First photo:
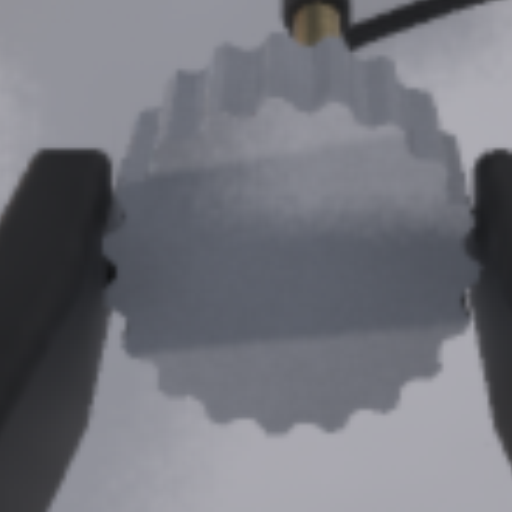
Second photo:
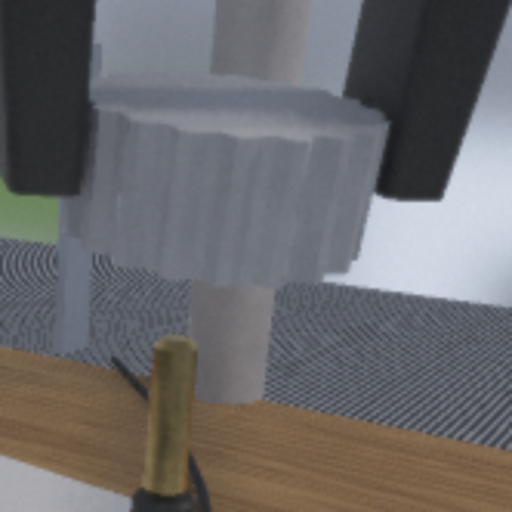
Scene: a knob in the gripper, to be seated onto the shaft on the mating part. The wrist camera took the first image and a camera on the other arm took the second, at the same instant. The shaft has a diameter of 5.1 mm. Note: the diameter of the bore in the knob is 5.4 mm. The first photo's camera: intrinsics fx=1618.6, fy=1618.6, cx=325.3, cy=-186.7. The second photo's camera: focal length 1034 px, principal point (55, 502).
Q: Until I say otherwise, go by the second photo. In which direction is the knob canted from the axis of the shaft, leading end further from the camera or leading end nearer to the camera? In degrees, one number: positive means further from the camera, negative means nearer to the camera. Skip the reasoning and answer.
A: 10

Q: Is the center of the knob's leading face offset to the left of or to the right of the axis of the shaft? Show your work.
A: Leading end at (208, 234), shaft at (176, 338)
Gap along the axis ≈ 11.5 mm
Pushed straight on, it lands at (199, 338)
Its miss has a component of 22.7 px to the right
Scale that way ≈ 8.85 px/mm
Offset = 22.7 / 8.85 = 2.6 mm
Final answer: Right

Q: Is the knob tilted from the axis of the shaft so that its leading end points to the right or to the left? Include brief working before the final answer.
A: Leading end at (208, 234)
10 mm back along its center line: (222, 140)
If it were straight, that would be at (217, 137)
The difference has a component of 5.6 px to the right
At about 9.59 px/mm, that's 5.6 / 9.59 = 0.6 mm
Its rear end leans asin(0.6 / 10) = 3° that way, so its leading end points to the left
Final answer: Left

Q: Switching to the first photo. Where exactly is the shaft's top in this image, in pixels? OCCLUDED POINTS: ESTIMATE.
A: (318, 121)

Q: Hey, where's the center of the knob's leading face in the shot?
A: (291, 192)

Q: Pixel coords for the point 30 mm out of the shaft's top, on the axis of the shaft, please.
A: (321, 339)

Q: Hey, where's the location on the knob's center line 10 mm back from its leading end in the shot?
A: (291, 248)

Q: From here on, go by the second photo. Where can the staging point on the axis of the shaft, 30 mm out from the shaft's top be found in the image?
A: (199, 48)

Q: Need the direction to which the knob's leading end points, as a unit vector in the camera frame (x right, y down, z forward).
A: [-0.07, 0.84, 0.53]

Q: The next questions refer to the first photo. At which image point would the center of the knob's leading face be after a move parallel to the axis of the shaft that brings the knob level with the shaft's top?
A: (292, 118)

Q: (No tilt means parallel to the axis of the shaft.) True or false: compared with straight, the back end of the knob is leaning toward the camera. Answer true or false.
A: true

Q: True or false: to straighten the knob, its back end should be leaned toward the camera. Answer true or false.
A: false

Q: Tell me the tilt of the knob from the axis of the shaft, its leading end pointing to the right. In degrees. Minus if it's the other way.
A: 0

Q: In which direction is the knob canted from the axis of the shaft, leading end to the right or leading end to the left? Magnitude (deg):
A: 0°

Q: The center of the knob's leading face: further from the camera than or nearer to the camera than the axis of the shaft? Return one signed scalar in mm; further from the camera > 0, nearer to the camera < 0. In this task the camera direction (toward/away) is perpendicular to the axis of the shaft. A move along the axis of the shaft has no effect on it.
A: -0.4

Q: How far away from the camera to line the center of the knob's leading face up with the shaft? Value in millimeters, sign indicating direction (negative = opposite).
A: 0.4
